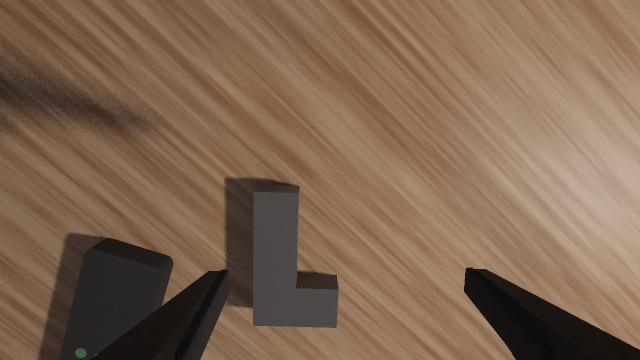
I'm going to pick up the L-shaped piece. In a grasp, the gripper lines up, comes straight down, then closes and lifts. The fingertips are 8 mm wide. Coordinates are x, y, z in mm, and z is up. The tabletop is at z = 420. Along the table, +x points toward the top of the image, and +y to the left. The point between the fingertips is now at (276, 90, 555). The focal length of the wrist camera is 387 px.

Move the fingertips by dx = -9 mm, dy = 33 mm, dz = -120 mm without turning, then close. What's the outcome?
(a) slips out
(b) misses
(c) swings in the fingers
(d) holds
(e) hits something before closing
d

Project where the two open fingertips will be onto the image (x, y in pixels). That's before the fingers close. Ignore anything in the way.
(218, 205) and (334, 204)

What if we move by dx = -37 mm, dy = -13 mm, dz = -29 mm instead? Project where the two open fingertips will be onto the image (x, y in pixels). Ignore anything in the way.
(282, 334) and (462, 332)

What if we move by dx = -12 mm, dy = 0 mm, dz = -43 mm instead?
(252, 261) and (422, 260)

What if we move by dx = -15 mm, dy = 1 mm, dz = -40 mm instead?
(250, 271) and (423, 270)

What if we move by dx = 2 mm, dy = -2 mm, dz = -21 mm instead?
(247, 249) and (447, 247)

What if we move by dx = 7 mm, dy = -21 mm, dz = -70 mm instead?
(303, 200) and (452, 199)

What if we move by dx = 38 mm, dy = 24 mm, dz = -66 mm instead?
(201, 135) and (360, 134)
